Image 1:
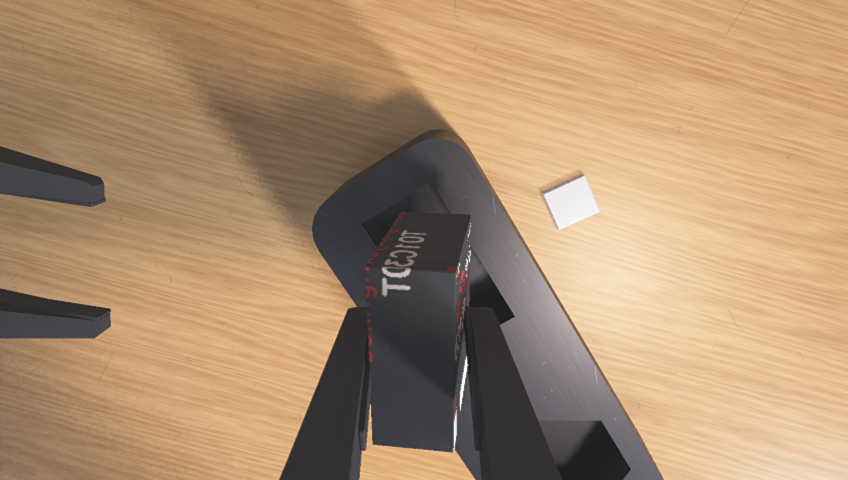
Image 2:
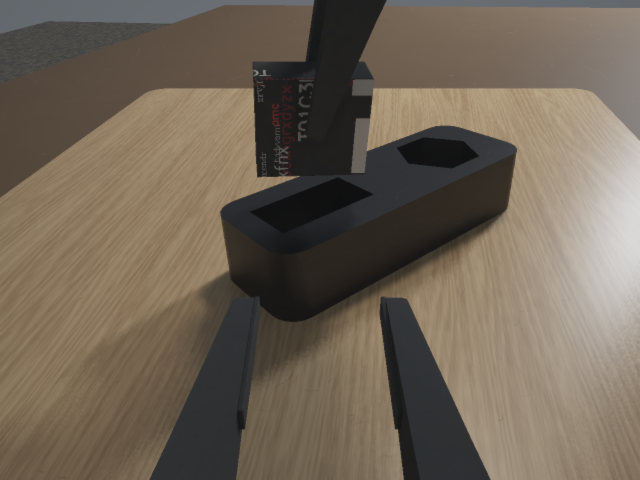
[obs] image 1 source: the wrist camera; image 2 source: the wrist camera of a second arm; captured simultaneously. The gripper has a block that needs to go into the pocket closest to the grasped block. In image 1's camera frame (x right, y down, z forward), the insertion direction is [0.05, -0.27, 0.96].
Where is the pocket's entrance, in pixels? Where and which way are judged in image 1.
(439, 271)

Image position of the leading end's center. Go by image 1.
(435, 288)

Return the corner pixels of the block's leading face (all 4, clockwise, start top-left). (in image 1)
(401, 211), (471, 214), (468, 360), (404, 355)

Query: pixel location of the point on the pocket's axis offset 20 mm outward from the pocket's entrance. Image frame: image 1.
(438, 292)

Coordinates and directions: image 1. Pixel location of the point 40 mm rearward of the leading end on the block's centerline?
(412, 359)

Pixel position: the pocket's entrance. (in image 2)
(312, 202)

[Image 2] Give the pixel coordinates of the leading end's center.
(308, 164)

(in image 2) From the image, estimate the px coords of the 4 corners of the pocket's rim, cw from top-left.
(249, 211), (337, 177), (374, 194), (283, 233)

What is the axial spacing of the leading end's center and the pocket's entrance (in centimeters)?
1.9 cm

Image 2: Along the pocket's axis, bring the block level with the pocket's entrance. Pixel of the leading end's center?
(311, 203)

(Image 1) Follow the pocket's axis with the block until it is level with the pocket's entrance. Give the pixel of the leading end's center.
(437, 268)

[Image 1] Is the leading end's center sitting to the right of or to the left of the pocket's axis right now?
Left

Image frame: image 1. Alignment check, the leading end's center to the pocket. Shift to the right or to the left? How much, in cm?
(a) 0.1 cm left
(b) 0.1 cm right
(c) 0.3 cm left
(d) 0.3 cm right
b

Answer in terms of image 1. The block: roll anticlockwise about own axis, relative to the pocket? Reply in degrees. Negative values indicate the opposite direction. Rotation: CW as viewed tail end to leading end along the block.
-32

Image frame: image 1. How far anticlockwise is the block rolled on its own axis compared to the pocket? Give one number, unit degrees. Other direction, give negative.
-32

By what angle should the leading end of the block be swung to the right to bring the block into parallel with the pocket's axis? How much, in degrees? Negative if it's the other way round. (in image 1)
-6

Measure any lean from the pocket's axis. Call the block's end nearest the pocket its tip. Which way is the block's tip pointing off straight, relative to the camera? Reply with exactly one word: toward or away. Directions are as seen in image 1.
toward

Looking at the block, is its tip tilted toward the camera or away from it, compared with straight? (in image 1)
toward

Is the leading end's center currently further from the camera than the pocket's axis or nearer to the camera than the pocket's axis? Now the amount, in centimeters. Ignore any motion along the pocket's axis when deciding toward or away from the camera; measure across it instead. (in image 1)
Nearer, 0.1 cm

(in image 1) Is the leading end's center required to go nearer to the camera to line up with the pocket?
No

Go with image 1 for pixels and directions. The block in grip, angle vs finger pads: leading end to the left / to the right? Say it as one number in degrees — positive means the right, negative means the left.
9
